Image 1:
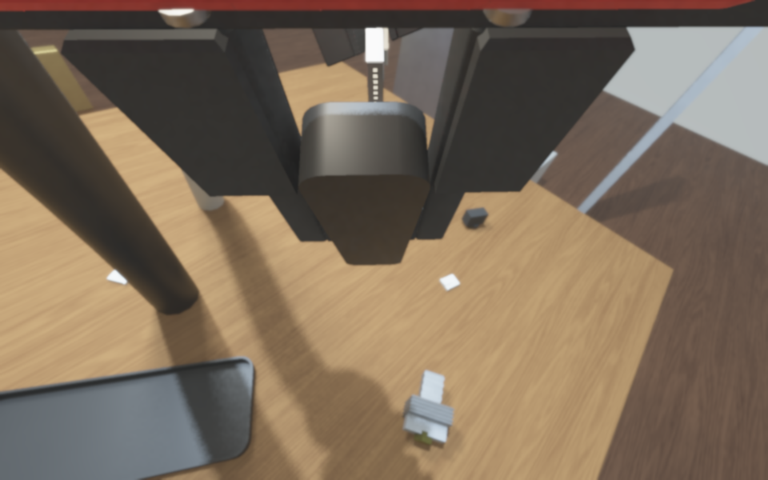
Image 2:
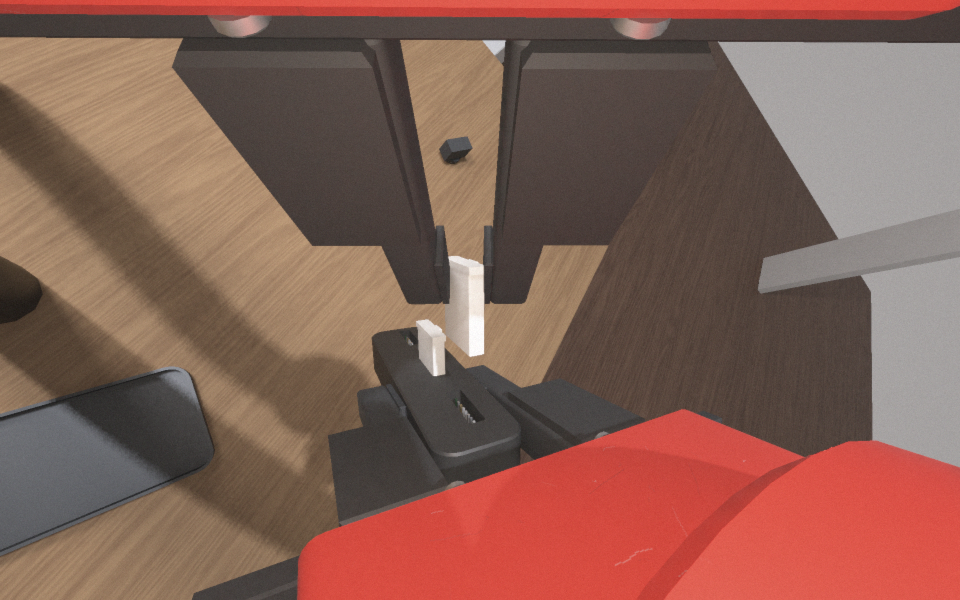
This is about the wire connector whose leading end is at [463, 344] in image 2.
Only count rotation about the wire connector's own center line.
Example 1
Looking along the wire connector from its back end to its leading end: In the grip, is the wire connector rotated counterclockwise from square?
yes
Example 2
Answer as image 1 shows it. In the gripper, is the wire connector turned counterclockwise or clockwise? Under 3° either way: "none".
clockwise
